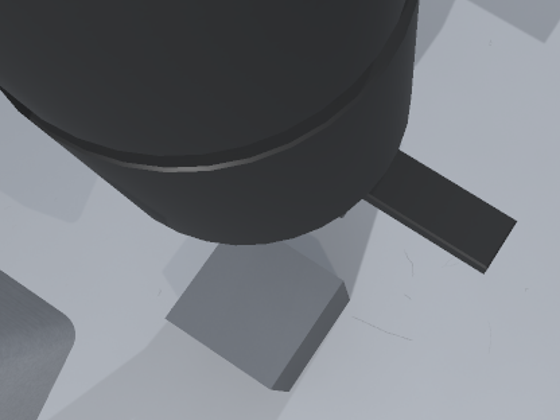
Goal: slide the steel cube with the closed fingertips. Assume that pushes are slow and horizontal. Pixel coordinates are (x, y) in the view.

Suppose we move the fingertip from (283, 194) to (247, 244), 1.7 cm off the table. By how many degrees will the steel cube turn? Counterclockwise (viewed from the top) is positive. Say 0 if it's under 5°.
6
